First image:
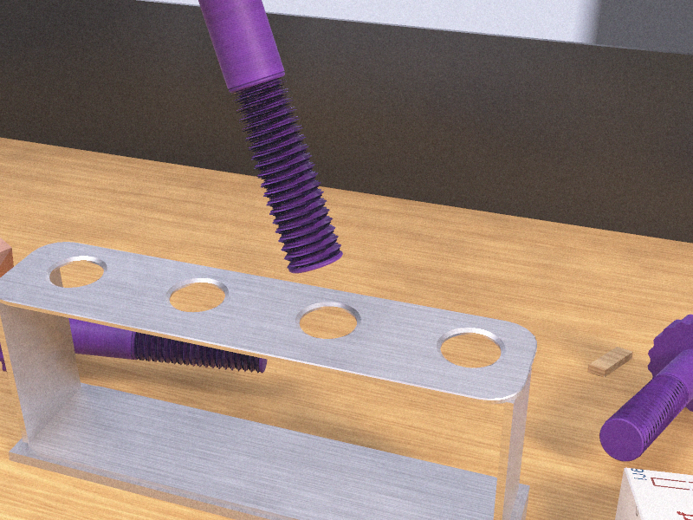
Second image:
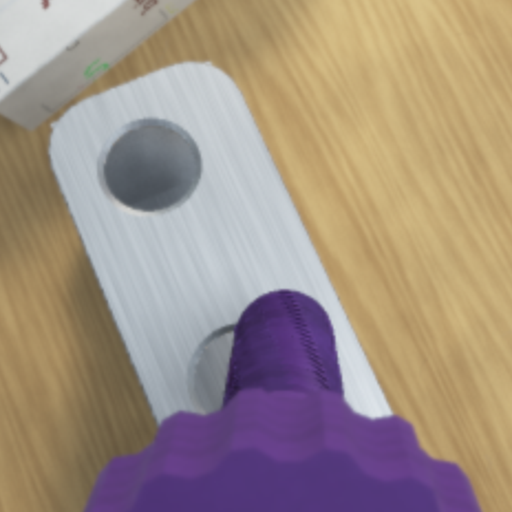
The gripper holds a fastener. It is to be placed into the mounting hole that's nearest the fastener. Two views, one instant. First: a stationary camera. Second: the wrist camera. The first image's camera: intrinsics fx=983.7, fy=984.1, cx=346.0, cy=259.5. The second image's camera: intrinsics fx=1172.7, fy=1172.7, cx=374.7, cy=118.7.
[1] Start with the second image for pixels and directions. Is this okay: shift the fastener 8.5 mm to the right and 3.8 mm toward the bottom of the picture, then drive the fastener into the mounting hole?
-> No. That move goes the wrong way. Swing the fastener's tail end 25° toward the top of the picture, pivoting on its tip. Shift the fastener 8.5 mm to the left and 3.8 mm toward the bottom of the picture. Then push it straight in.
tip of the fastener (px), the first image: x=316, y=263
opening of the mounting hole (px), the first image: x=328, y=319
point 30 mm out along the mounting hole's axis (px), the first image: x=326, y=247
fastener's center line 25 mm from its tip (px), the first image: x=293, y=193
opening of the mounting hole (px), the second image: x=242, y=377
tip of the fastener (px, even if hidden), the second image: x=284, y=337
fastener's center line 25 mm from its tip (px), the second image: x=283, y=375
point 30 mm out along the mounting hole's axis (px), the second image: x=239, y=355
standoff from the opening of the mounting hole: 28.8 mm
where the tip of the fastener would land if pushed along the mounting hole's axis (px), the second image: x=281, y=360
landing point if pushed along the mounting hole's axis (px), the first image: x=318, y=333
